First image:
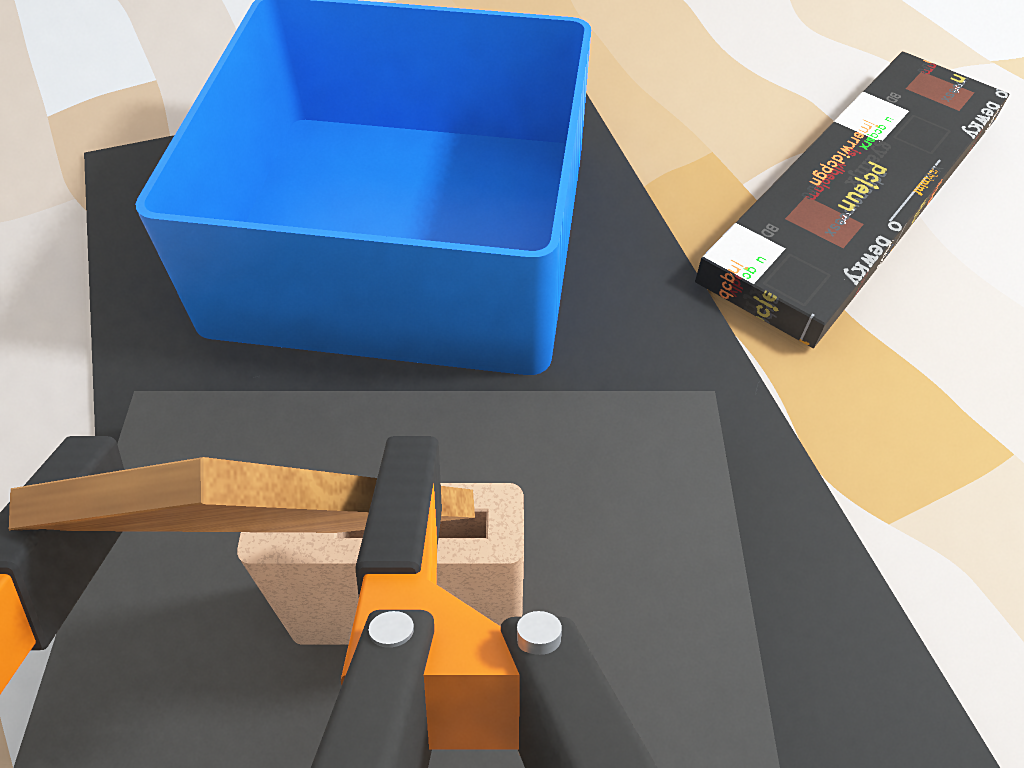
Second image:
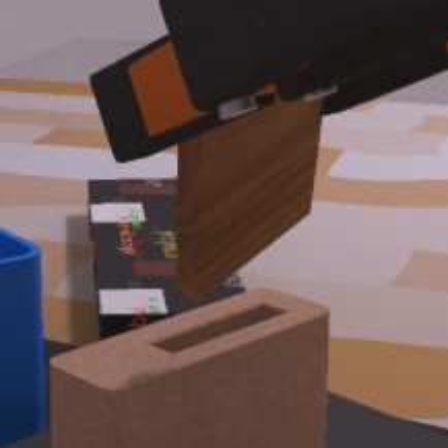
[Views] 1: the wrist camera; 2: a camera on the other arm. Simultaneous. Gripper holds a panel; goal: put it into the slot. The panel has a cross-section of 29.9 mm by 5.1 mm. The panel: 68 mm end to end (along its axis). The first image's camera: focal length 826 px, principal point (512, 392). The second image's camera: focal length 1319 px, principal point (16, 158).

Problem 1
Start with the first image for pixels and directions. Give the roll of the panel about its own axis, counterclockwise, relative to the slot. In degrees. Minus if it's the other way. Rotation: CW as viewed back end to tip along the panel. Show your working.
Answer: Across its tip, its midline runs from (402, 498) to (403, 525)
Matched to the slot, that would run from (402, 498) to (403, 525)
So it's rolled about 0°
Answer: 0
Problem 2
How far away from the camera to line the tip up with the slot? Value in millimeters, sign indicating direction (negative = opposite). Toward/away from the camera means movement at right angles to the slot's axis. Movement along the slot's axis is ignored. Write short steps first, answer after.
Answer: The first image: tip at (403, 511), slot at (411, 523)
The second image: tip at (244, 250), slot at (219, 326)
Let g be the gap along the axis, d the offset away from the first image's camera, and s the offset to the right in the first image
s ≈ -1.2 mm
In the first image it looks 2.5 mm out along the axis: 0.45 g + 0.89 d + 0.01 s = 2.5
In the second image it looks 14.0 mm out along the axis: 0.93 g + 0.17 d + 0.32 s = 14.0
Solving: g = 16.5 mm, d = -5.5 mm
Answer: 5.5
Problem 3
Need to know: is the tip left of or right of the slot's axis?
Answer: Left
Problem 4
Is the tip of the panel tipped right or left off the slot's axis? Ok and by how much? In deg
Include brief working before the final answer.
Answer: Tip at (403, 511)
50 mm back along its center line: (212, 501)
If it were straight, that would be at (364, 348)
The difference has a component of 181.6 px left
At about 7.57 px/mm, that's 181.6 / 7.57 = 24.0 mm
Its back end leans asin(24.0 / 50) = 29° that way, so its tip points right
Answer: 29 degrees right
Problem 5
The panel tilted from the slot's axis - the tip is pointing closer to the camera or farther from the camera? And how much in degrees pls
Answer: 18 degrees farther
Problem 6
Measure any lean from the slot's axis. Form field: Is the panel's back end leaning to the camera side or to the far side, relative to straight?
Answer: The back end leans 18° to the camera side.
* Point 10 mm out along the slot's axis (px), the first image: (406, 501)
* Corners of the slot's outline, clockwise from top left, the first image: (339, 510), (486, 510), (485, 537), (336, 537)
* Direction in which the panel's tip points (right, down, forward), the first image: [0.39, 0.16, 0.91]
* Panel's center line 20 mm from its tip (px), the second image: (249, 177)
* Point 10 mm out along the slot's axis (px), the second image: (220, 276)
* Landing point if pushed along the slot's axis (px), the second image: (242, 334)
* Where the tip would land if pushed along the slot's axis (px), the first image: (411, 548)
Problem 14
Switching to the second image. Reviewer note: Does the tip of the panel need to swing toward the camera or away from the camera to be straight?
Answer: The tip needs to swing 33° toward the camera.
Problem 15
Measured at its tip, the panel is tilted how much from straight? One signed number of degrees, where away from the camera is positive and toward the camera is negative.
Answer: +33°
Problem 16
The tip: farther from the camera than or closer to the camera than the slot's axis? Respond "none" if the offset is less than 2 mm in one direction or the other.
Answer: Closer
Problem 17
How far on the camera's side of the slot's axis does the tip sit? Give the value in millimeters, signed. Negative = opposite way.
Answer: 3.5
